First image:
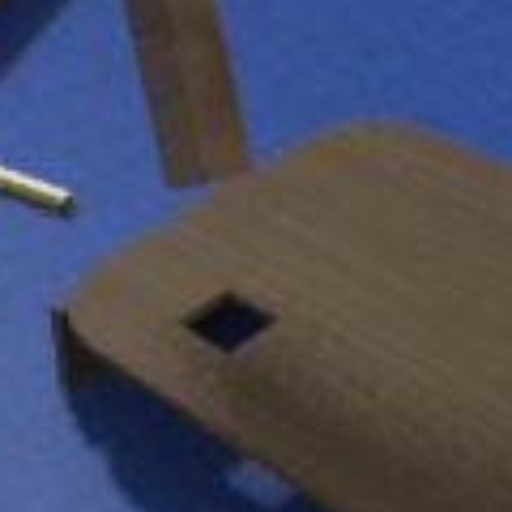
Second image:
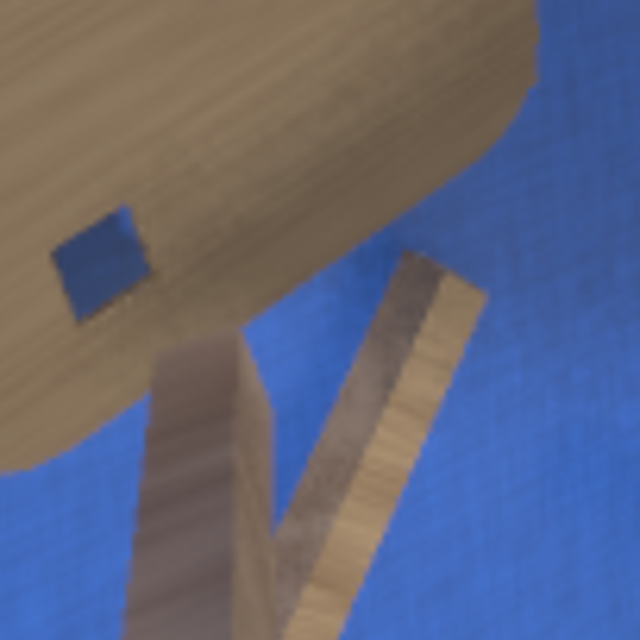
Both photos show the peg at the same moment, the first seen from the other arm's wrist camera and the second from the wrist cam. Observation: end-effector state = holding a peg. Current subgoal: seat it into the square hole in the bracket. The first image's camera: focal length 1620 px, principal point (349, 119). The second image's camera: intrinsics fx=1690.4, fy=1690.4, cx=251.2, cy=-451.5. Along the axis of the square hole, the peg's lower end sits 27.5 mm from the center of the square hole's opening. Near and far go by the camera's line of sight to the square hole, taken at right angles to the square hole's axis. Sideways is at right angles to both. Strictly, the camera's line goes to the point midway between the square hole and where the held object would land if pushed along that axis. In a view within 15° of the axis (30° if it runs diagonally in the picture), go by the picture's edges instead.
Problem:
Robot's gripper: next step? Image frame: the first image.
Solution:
Tilt the peg's back end 9° to the right and 31° nearer to the camera, pivoting on its tip. Shift the peg 1.5 mm to the right. Then push it straight in.
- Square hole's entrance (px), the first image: (228, 320)
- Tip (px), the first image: (210, 181)
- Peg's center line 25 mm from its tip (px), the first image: (174, 22)
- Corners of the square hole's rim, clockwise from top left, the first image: (179, 322), (229, 289), (277, 318), (228, 351)
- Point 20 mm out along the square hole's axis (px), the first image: (222, 220)
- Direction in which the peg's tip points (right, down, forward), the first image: [0.22, 0.98, 0.04]
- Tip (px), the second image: (212, 379)
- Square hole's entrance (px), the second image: (105, 266)
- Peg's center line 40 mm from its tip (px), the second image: (202, 605)
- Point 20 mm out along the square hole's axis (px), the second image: (184, 336)
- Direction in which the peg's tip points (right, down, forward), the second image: [0.00, 0.00, 1.00]
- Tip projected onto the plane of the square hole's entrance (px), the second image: (101, 277)
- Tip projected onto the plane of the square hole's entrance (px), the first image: (219, 320)
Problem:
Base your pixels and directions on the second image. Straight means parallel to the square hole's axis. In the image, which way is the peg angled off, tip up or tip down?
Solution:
Tip up
